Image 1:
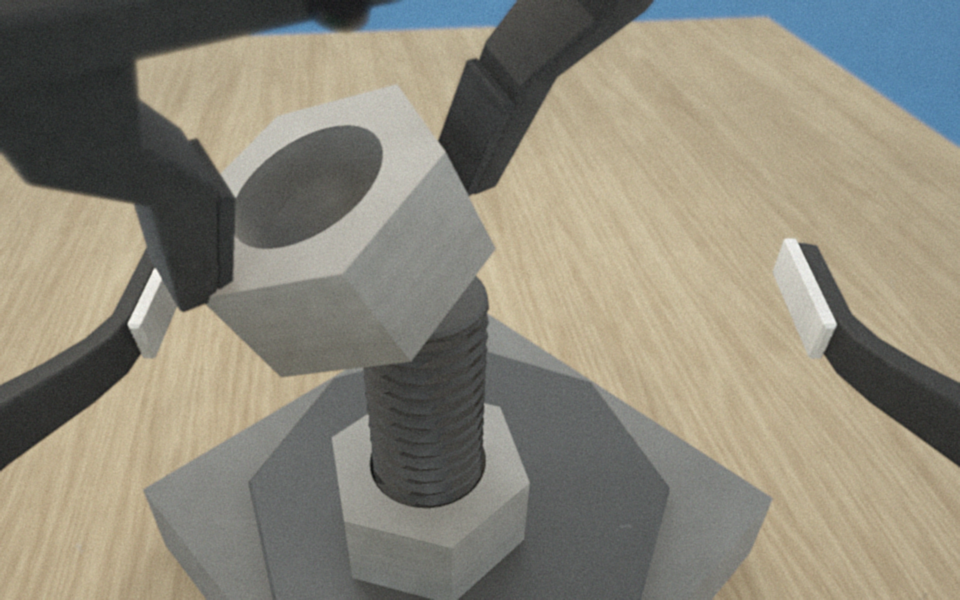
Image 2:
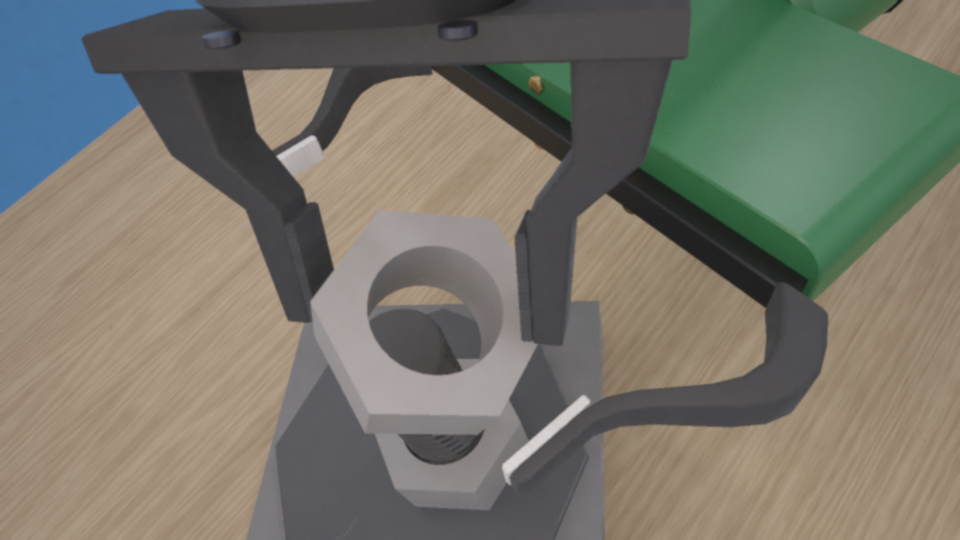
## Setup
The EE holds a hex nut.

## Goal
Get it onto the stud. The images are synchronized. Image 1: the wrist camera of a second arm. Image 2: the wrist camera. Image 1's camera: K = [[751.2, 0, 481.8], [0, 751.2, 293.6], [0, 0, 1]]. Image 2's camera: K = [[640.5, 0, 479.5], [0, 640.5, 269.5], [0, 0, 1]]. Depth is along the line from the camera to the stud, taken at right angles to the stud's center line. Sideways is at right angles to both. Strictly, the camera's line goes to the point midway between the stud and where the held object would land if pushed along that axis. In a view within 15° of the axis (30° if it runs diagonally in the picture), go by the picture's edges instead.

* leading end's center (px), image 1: [370, 272]
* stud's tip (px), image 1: [422, 293]
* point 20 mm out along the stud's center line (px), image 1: [419, 195]
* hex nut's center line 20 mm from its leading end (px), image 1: [306, 185]
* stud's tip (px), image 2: [393, 351]
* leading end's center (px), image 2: [423, 340]
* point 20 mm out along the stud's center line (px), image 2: [363, 307]
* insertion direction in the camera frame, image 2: [0.20, 0.54, 0.82]
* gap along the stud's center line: 9 mm
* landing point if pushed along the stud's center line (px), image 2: [434, 358]
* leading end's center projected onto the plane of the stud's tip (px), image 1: [373, 312]
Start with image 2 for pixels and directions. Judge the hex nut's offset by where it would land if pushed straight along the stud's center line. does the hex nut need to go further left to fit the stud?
yes
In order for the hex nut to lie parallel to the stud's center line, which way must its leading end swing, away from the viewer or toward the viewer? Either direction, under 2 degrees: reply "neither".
toward
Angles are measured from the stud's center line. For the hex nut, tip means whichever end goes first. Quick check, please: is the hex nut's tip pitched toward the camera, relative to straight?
No
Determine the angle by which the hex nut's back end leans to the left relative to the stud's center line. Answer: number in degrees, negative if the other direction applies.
-14
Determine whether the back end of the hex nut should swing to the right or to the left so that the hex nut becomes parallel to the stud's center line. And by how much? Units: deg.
left, 14 degrees
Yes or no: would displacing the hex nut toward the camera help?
No
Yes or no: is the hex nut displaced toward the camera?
Yes
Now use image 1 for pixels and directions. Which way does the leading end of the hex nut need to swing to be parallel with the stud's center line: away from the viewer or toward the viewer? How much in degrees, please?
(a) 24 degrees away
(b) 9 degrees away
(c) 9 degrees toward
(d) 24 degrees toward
c
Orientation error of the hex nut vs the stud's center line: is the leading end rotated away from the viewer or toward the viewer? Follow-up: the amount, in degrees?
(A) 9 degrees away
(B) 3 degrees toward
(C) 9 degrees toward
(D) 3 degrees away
A
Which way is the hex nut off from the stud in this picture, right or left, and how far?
Left, 9 mm
